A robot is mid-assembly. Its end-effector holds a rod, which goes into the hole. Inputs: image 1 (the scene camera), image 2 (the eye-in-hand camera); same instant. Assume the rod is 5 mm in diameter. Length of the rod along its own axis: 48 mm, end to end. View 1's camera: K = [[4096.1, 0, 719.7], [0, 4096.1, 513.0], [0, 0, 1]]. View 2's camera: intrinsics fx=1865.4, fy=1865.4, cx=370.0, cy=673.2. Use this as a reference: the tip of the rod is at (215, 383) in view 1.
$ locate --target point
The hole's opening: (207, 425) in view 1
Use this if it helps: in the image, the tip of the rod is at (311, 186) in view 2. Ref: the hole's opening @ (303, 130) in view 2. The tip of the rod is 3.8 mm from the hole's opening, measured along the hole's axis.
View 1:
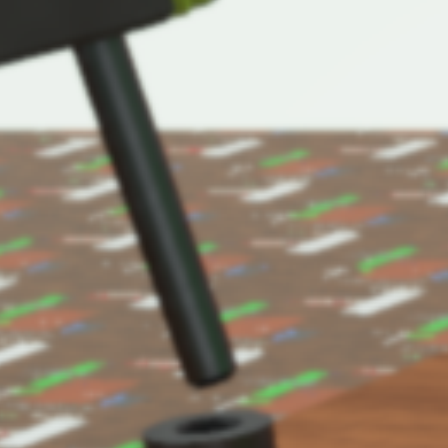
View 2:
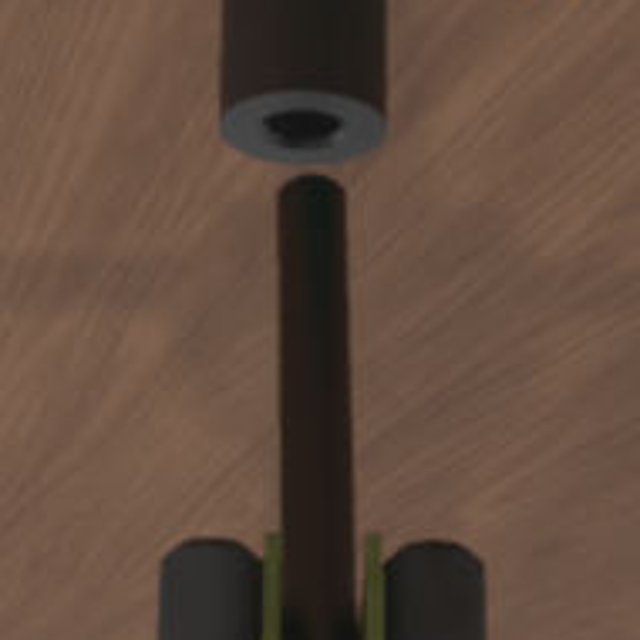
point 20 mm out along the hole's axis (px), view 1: (179, 209)
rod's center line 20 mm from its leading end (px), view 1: (143, 173)
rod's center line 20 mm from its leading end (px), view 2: (316, 434)
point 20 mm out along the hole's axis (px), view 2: (300, 402)
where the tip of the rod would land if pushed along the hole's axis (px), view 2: (311, 136)
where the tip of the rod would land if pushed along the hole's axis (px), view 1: (220, 423)
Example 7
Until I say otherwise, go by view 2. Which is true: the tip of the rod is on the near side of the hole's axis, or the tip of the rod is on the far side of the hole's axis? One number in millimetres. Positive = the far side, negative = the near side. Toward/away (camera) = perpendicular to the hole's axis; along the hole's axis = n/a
1
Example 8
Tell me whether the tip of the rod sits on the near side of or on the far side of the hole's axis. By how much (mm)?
1 mm to the far side
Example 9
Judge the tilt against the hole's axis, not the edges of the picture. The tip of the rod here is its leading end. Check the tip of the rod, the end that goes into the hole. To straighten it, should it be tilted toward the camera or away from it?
Toward the camera
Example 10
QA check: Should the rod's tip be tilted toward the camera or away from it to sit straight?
The tip should be tilted 12.8° toward the camera.
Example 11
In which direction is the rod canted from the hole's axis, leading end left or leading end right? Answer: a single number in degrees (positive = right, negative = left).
-1.3
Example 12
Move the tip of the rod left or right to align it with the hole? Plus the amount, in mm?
1 mm left
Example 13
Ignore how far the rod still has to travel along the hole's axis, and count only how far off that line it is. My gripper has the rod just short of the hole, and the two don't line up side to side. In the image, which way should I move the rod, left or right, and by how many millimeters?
Left, 1 mm
